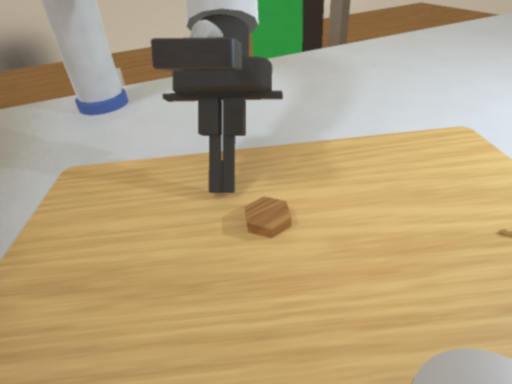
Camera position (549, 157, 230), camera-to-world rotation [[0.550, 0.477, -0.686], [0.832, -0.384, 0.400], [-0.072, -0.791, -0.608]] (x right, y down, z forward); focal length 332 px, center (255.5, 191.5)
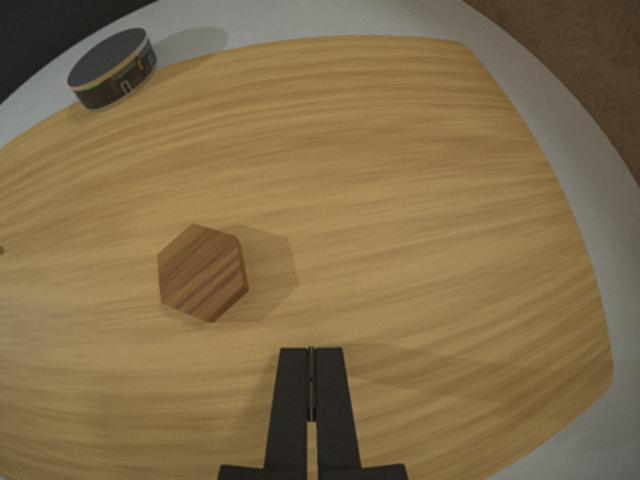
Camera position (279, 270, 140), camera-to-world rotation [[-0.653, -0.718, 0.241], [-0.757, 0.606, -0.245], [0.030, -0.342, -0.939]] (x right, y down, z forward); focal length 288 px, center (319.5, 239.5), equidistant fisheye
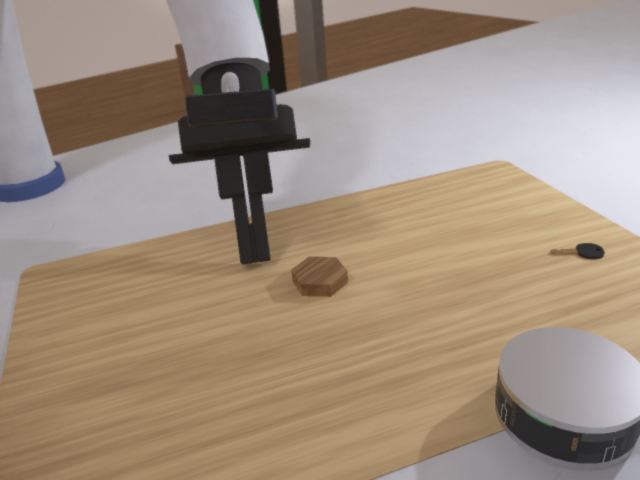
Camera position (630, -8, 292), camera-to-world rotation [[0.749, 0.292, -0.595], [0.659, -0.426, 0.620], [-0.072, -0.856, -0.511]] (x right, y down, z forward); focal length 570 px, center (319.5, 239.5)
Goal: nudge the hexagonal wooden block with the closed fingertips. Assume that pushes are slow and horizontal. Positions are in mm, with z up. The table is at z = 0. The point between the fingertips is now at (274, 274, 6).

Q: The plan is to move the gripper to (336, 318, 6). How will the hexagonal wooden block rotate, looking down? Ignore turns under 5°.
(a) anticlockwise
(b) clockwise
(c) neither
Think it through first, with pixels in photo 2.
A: The push goes from (311, 354) to (165, 306).
In photo 2, it goes mostly left.
The center of mass is at (201, 272).
The push's line passes below the center of mass.
Pushing left, below the center of mass, turns it clockwise.
Answer: b

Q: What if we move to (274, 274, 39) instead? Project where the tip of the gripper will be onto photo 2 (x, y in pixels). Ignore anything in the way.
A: (311, 358)
